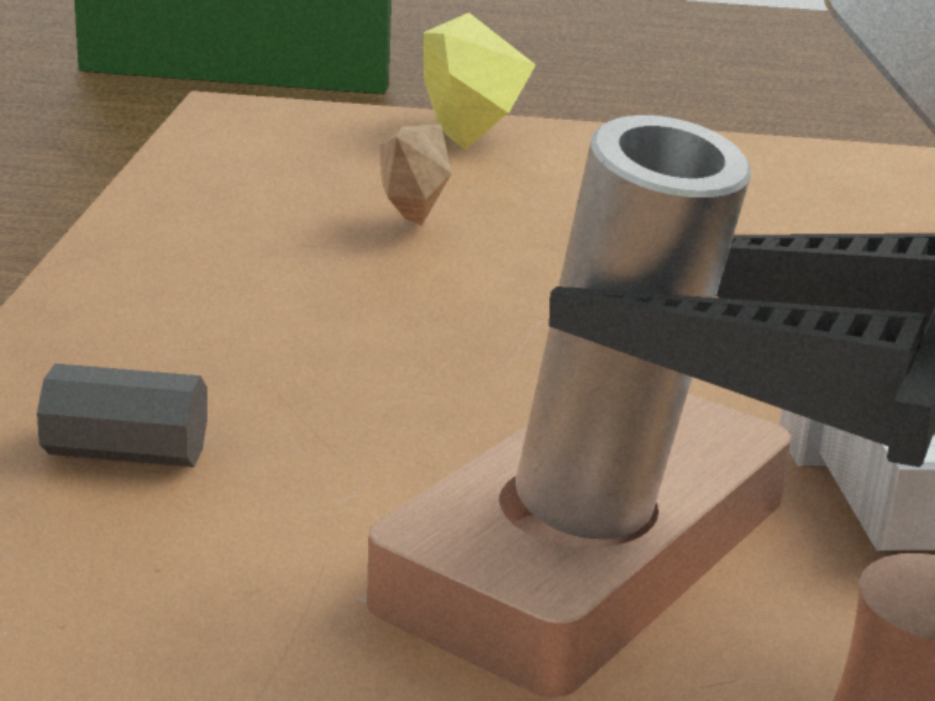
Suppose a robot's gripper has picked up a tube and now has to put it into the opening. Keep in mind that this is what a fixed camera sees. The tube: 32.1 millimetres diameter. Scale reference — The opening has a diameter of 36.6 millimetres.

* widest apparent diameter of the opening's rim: 160 px
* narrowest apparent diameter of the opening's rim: 82 px
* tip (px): [585, 491]
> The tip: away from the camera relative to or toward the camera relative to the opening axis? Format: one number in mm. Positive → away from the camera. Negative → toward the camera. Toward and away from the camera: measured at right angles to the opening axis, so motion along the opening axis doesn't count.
0.4
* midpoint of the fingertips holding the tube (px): [582, 278]
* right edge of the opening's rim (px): [658, 512]
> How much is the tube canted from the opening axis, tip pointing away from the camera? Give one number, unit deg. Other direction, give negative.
8
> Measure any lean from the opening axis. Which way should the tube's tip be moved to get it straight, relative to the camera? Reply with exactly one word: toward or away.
toward
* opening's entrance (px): [578, 503]
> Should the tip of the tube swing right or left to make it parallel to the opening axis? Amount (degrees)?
right, 7°
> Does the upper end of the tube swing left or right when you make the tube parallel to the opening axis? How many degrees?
left, 7°
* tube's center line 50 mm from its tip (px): [631, 310]
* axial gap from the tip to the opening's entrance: 3.2 mm
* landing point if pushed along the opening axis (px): [583, 503]
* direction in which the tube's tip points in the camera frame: [-0.15, 0.81, 0.57]
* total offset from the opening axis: 1.2 mm
